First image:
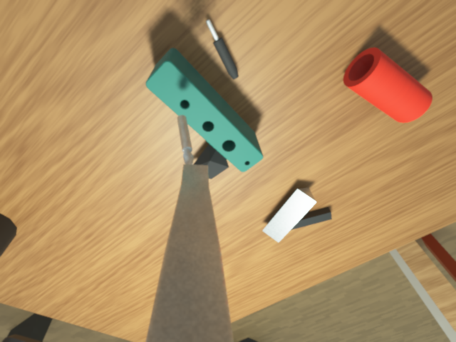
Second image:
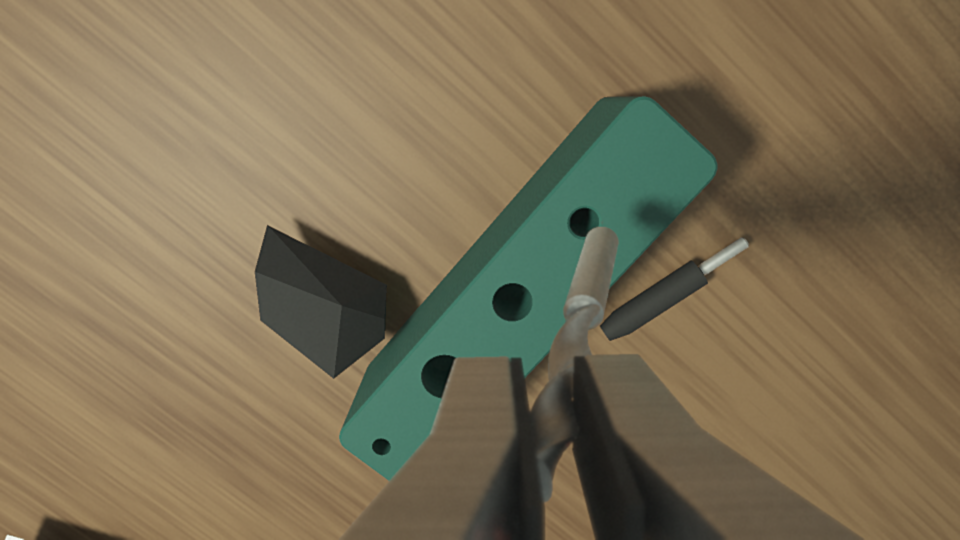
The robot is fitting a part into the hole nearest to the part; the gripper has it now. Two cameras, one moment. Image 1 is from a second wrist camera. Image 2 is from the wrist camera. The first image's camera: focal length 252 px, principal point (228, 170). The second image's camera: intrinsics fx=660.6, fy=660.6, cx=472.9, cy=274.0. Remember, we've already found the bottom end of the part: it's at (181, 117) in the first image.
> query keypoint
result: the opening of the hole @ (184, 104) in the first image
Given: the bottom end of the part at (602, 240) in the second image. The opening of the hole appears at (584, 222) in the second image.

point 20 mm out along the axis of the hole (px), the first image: (183, 114)
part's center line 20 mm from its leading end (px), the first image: (184, 136)
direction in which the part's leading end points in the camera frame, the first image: [-0.22, -0.79, 0.57]
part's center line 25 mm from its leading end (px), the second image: (589, 290)
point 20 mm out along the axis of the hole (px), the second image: (597, 238)
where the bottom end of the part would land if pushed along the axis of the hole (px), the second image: (584, 219)
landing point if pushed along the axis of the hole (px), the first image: (183, 104)
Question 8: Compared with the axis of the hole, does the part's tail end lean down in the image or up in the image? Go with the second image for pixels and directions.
down
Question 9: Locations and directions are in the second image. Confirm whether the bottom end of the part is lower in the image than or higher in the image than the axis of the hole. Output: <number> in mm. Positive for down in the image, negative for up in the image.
-1.0
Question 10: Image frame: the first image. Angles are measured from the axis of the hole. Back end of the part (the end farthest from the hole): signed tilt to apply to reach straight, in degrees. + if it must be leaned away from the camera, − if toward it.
-14.2°
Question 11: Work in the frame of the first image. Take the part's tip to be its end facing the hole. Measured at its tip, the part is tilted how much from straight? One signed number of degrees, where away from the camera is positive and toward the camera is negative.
-14.2°
